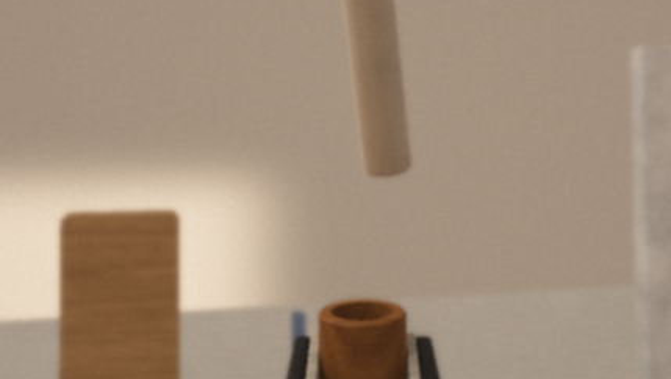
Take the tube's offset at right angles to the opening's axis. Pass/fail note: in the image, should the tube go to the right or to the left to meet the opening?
To the left
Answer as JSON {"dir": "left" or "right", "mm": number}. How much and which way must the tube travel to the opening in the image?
{"dir": "left", "mm": 5.2}
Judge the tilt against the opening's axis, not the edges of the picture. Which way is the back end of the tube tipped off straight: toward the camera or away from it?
The back end is tipped toward the camera.
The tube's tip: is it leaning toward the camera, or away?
away
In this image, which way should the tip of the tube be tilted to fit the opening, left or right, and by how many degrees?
Left, 6 degrees
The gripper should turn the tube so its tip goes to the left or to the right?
So the tip goes to the left.
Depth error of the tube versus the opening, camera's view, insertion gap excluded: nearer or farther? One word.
farther
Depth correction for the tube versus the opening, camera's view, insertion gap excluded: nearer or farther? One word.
nearer
